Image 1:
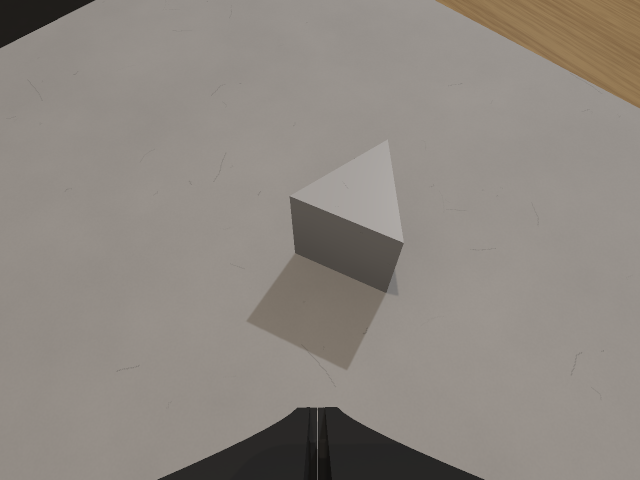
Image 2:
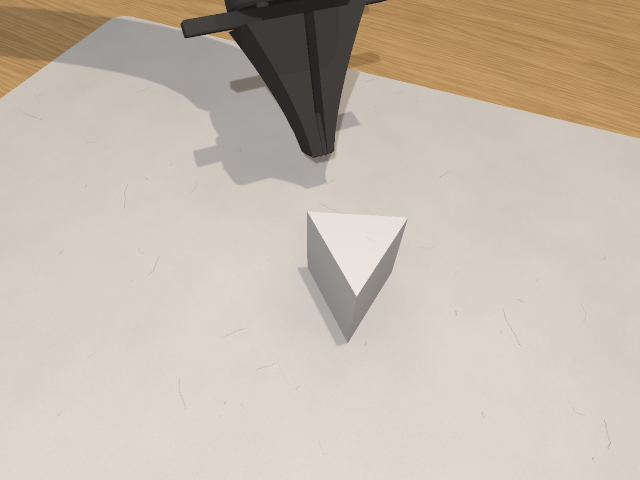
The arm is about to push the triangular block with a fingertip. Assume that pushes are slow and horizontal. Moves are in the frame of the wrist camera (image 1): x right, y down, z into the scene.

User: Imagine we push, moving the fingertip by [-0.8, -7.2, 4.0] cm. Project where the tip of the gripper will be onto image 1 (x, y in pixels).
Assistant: [297, 195]

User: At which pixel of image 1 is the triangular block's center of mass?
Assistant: [355, 222]

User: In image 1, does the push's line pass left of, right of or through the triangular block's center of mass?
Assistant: Left of it

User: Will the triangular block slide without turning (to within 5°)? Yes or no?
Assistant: No

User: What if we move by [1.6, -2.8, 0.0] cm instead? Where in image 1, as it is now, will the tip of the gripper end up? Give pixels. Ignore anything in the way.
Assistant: [373, 338]

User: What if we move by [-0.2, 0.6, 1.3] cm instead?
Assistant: [310, 435]

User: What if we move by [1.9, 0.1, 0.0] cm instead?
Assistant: [385, 439]

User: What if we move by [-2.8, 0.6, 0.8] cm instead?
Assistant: [224, 444]
